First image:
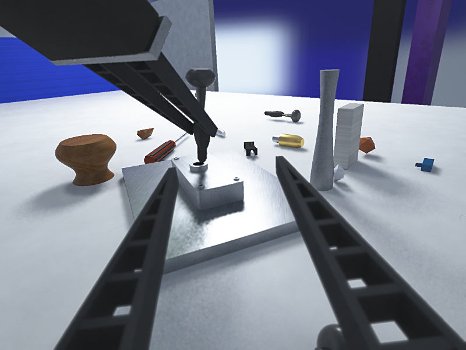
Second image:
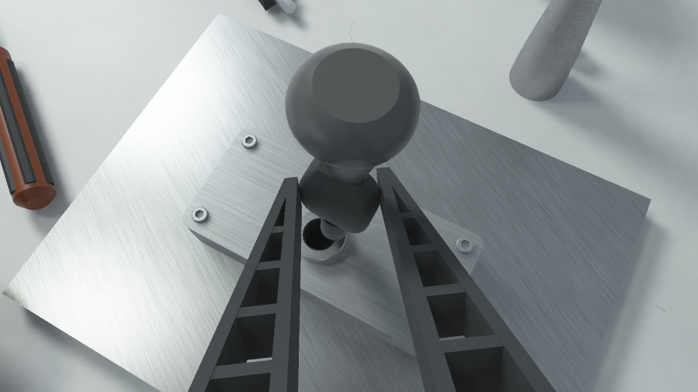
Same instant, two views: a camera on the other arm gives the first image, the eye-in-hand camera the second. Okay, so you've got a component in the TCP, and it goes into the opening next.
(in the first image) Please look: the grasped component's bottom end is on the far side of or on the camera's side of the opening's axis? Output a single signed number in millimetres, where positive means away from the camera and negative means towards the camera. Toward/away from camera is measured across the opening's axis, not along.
-3.0

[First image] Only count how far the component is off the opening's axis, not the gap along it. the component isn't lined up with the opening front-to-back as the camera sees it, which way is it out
forward, toward the camera

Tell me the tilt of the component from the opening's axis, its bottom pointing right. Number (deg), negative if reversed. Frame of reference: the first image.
-4

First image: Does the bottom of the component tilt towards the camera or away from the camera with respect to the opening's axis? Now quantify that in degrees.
Away, 4 degrees

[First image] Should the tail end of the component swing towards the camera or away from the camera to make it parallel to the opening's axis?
Away
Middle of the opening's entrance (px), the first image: (198, 163)
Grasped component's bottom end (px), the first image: (202, 161)
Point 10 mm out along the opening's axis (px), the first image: (197, 153)
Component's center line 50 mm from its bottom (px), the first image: (201, 106)
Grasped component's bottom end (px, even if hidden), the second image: (334, 229)
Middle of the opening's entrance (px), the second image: (319, 234)
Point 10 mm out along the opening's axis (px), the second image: (317, 224)
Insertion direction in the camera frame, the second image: [0.02, 0.37, 0.93]
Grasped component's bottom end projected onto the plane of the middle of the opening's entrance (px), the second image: (334, 232)
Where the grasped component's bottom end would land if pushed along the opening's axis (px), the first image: (202, 164)

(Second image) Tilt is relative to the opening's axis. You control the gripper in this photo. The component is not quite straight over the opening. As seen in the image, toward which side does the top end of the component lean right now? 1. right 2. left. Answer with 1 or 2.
1

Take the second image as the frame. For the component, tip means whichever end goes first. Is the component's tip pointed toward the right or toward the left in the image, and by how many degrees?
Toward the left, 5°
